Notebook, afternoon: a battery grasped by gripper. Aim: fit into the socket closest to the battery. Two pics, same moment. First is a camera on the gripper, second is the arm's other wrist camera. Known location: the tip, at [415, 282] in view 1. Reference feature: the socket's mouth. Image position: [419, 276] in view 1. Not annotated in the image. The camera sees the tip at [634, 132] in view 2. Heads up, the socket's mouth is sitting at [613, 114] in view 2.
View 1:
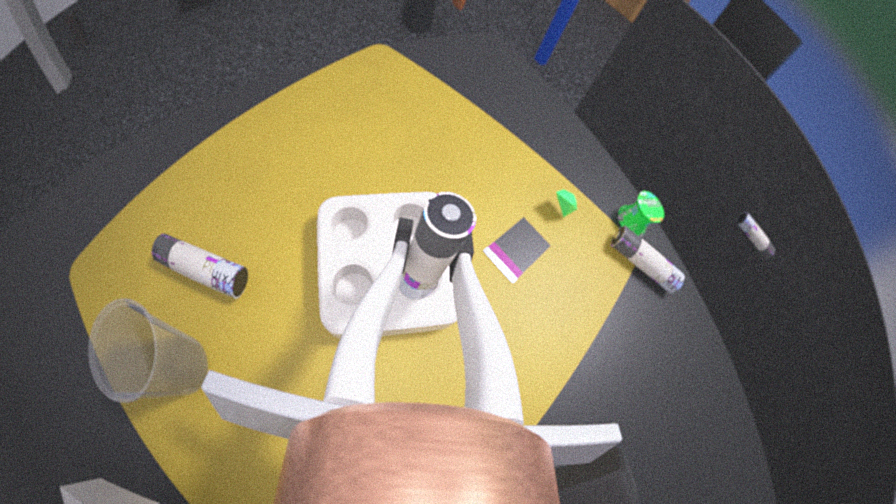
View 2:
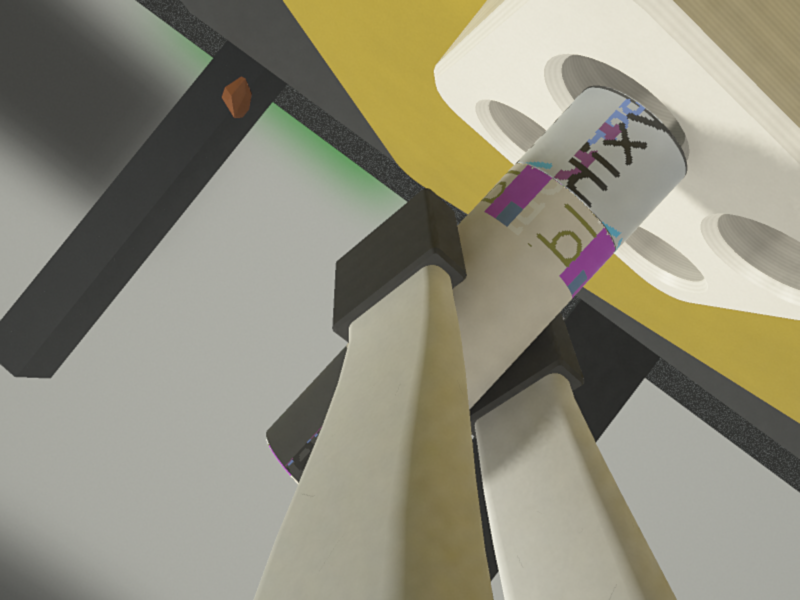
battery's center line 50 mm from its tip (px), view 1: [439, 234]
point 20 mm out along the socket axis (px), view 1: [425, 262]
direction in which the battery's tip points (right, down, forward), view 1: [-0.27, 0.44, 0.86]
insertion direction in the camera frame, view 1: [-0.20, 0.39, 0.90]
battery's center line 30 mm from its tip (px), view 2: [487, 291]
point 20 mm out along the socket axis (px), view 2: [528, 224]
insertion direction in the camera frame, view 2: [0.61, -0.79, 0.05]
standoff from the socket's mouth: 1.4 mm
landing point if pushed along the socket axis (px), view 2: [640, 124]
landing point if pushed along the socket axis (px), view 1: [415, 283]

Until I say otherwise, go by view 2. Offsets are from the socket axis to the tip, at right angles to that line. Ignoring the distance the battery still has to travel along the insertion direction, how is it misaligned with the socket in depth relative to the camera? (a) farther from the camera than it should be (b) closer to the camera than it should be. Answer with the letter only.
b

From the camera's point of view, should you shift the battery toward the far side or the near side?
The far side

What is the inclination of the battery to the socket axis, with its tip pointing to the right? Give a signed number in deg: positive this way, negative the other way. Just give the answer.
5

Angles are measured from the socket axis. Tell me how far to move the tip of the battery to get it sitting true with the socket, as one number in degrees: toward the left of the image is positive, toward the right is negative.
5°

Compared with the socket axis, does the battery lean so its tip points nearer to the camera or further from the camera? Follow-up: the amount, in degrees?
nearer, 1°

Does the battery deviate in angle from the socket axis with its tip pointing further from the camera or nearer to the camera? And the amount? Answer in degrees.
nearer, 1°

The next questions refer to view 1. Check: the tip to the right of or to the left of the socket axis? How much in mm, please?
left, 0.9 mm

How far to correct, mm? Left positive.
-0.9 mm
